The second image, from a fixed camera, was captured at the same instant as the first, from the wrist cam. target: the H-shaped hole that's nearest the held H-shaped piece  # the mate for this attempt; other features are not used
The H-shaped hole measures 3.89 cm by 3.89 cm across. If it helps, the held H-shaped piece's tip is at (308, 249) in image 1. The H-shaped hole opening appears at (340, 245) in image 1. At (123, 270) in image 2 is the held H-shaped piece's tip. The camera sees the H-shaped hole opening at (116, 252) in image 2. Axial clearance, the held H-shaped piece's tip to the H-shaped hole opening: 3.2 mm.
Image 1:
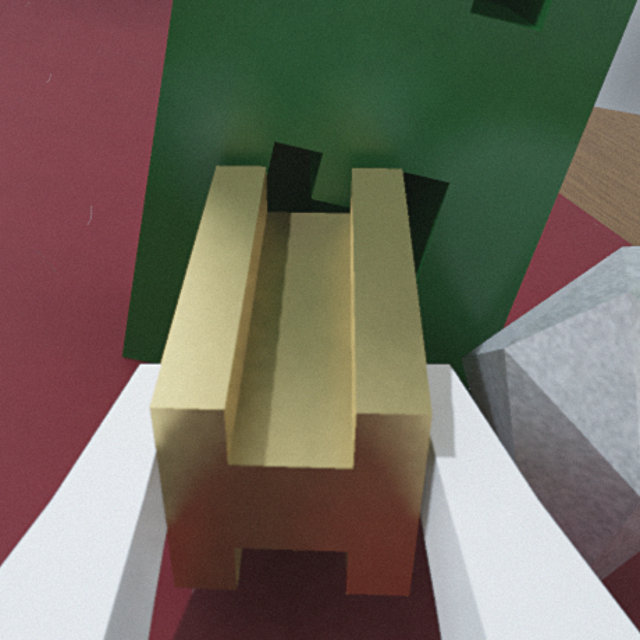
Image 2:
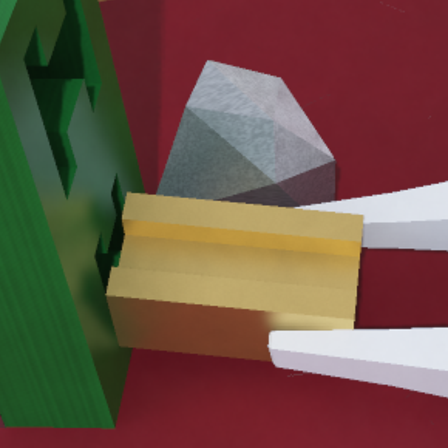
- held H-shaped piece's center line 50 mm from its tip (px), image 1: (298, 388)
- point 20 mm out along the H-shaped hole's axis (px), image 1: (344, 282)
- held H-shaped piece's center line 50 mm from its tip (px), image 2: (269, 284)
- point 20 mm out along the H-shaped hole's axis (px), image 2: (174, 252)
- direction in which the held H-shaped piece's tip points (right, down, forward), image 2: [-0.99, -0.09, 0.04]
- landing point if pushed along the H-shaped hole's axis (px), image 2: (113, 270)
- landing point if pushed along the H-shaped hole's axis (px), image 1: (308, 244)

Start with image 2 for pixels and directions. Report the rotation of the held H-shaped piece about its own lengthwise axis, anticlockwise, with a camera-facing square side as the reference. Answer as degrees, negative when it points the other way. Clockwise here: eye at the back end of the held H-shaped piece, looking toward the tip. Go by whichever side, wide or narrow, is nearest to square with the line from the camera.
-27

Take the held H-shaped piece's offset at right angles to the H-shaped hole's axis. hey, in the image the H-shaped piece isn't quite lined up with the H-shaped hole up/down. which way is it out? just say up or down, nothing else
down

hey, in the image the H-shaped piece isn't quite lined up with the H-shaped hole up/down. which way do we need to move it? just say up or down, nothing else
up

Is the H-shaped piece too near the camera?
Yes

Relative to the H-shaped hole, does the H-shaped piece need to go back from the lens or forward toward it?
Back from the lens, 3.8 mm.

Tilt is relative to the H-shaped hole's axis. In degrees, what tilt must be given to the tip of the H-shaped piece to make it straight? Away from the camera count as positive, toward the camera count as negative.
+5°

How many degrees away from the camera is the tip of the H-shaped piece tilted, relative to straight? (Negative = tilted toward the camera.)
-5°

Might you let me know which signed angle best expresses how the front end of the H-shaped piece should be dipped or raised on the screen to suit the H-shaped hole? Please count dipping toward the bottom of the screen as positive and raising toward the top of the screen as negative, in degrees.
+5°

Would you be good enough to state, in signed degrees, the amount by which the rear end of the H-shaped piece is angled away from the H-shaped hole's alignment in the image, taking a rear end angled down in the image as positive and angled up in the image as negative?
+5°

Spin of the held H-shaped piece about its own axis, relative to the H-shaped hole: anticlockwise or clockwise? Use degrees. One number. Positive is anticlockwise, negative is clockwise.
13

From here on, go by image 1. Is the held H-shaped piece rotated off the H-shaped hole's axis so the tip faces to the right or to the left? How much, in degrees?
right, 3°

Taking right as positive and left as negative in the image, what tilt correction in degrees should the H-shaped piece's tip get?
-3°

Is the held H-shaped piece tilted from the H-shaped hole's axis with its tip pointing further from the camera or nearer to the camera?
nearer

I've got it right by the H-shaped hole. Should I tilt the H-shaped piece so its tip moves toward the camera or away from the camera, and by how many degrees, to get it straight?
Tip away from the camera, 6°
